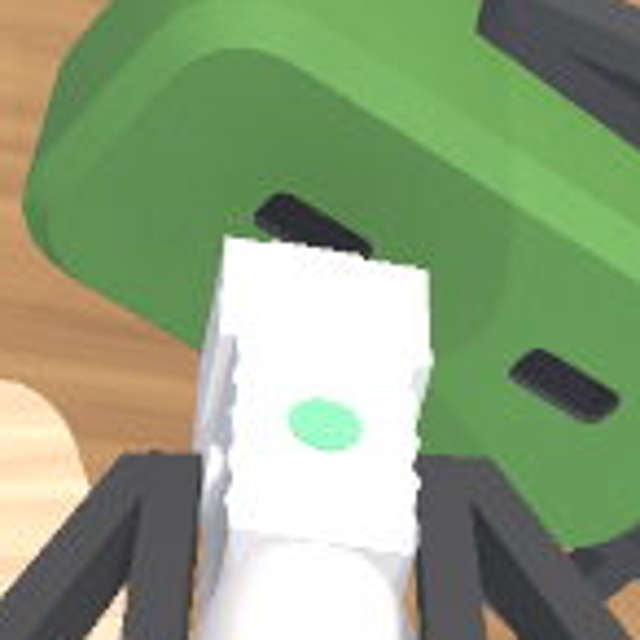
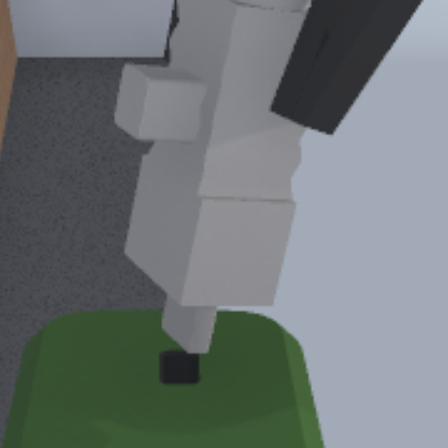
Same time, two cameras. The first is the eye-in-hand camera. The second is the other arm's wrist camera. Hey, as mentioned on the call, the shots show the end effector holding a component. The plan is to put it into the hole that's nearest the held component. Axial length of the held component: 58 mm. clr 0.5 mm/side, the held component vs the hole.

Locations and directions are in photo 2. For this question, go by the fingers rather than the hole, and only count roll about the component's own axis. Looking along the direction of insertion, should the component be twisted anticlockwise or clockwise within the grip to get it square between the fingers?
anticlockwise
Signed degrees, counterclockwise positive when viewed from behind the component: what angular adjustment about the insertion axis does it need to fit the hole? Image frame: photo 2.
-25
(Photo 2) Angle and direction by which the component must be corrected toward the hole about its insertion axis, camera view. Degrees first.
25° clockwise
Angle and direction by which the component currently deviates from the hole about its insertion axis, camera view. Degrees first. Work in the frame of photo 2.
25° counterclockwise
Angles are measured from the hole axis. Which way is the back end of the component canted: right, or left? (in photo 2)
It's canted right.
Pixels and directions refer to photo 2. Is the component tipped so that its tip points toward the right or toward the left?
Its tip points toward the left.
